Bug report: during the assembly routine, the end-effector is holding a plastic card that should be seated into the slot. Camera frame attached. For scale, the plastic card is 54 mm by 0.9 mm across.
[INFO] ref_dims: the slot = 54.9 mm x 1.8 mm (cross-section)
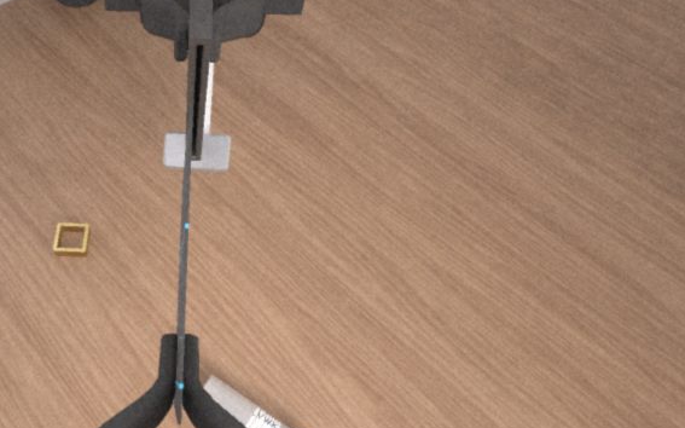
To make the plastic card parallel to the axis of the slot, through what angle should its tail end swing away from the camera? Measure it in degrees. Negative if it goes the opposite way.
-7
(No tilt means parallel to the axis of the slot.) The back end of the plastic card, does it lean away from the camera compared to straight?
Yes
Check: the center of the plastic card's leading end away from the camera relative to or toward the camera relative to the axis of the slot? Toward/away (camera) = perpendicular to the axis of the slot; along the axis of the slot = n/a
Toward
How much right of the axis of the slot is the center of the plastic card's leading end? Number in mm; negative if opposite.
-3
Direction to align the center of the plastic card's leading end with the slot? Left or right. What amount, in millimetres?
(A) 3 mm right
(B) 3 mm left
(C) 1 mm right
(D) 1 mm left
A
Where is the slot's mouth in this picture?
(195, 111)
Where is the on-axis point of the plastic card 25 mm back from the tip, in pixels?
(184, 221)
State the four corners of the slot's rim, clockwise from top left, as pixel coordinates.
(196, 47), (202, 47), (195, 156), (190, 156)
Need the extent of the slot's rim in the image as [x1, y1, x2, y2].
[190, 47, 202, 156]
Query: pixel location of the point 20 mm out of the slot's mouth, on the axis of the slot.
(194, 160)
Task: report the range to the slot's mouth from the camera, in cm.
16.7 cm
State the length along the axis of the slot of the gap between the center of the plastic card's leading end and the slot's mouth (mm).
18
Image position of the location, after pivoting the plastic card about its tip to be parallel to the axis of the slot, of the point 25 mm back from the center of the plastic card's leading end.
(184, 218)
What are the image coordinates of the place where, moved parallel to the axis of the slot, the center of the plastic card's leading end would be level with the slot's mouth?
(188, 106)
